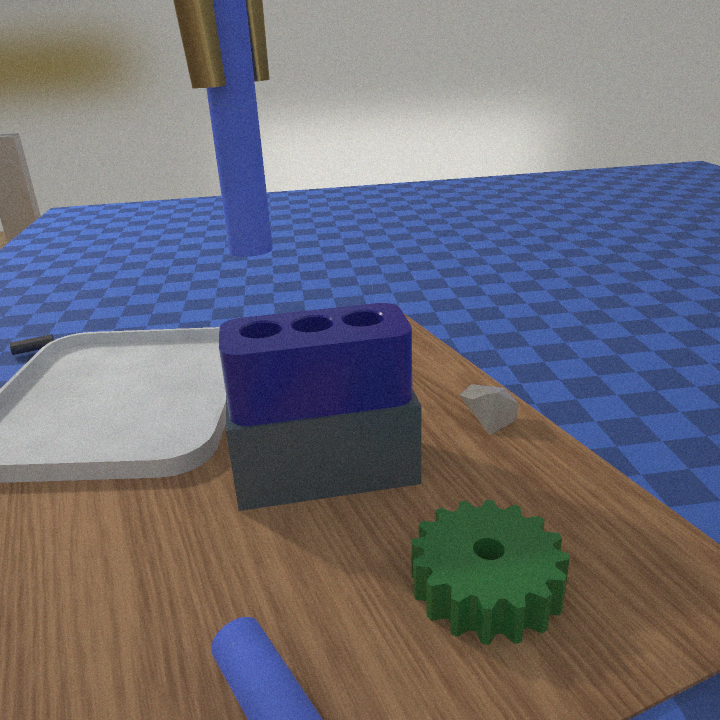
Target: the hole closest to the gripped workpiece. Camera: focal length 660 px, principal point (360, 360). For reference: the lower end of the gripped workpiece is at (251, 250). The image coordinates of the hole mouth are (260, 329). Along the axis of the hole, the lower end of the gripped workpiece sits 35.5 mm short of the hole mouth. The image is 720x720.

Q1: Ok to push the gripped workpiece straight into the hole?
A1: Yes. It's lined up and straight, so guide it straight in.
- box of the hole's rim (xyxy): [240, 320, 281, 337]
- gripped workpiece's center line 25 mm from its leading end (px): (243, 188)
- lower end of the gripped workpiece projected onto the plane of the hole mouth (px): (260, 329)
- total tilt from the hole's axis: 0°
